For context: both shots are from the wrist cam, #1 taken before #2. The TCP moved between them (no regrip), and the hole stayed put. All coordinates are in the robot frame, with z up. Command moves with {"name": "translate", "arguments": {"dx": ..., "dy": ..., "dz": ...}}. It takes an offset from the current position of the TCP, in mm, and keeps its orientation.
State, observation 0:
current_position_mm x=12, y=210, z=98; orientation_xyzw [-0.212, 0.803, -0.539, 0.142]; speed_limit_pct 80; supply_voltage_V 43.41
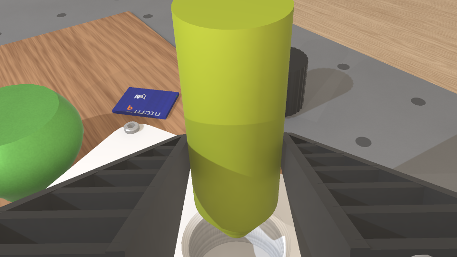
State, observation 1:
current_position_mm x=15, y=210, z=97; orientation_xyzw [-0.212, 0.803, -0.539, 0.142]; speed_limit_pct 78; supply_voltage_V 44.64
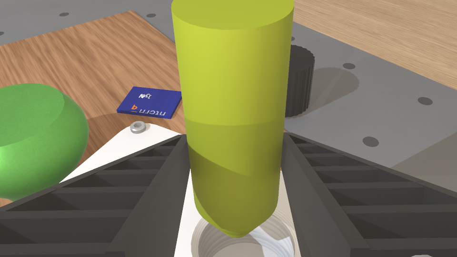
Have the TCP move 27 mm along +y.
{"name": "translate", "arguments": {"dx": 0, "dy": 27, "dz": 0}}
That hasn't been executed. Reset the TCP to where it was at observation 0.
{"name": "translate", "arguments": {"dx": -3, "dy": 0, "dz": 1}}
